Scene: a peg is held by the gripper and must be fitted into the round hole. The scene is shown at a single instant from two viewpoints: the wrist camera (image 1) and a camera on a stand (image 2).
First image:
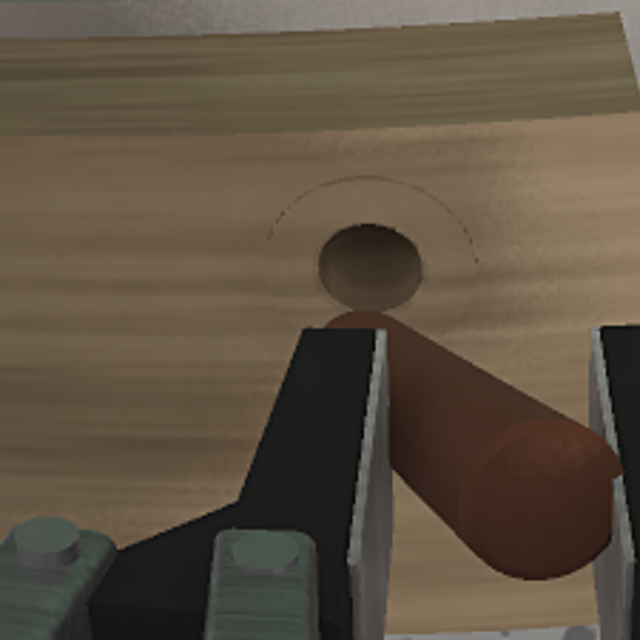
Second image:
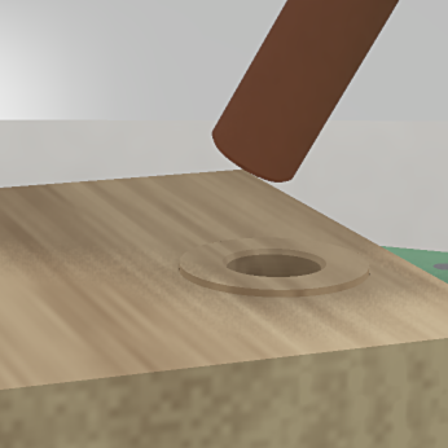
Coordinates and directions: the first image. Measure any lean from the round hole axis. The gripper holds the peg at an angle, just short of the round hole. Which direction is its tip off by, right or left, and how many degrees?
Left, 11 degrees
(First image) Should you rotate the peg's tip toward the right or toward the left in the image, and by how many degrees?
Toward the right, 11°
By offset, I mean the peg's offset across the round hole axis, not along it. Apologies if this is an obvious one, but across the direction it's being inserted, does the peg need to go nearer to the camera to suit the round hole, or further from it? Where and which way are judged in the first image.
nearer
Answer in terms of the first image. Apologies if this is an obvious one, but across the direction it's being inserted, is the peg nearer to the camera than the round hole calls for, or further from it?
further
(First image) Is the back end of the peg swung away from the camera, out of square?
No
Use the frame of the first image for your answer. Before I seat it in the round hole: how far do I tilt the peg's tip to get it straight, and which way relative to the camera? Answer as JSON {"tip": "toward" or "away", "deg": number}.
{"tip": "toward", "deg": 26}
